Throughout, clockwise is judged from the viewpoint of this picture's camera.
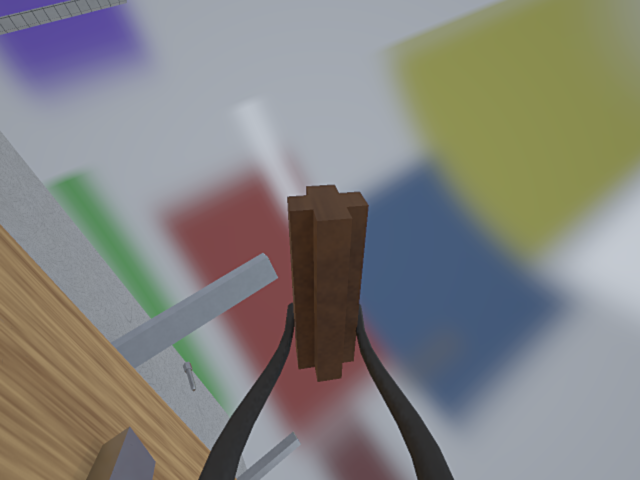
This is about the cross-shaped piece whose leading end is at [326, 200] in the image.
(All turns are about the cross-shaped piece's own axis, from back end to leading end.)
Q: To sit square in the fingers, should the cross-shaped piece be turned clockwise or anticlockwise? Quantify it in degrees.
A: Clockwise, 10°
